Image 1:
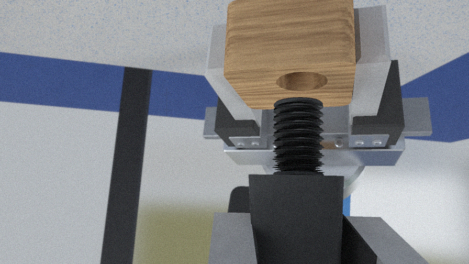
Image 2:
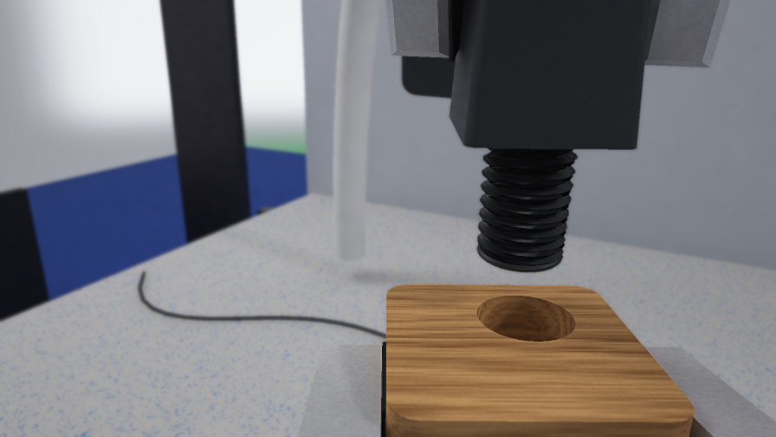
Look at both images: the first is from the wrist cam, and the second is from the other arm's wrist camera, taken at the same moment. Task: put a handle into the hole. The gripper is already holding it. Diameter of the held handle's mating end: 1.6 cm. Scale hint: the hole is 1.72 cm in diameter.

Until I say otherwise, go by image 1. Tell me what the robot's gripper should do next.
Swing the handle's rear end 4° closer to the camera, pivoting on its tip. Shift the handle 1.2 mm right and 5.8 mm farther from the camera. Then guide it straight in.
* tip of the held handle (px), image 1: (297, 103)
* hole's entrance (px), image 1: (301, 82)
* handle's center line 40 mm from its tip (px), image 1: (298, 233)
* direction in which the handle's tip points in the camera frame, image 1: [0.03, -0.98, 0.17]
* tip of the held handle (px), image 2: (518, 254)
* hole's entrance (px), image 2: (525, 316)
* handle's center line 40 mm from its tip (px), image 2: (543, 24)
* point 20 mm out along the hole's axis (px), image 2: (535, 209)
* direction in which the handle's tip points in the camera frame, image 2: [-0.01, 0.93, 0.37]
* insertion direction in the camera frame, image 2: [-0.01, 0.95, 0.31]
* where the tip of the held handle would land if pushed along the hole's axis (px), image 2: (514, 301)
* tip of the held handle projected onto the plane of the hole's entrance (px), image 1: (298, 75)
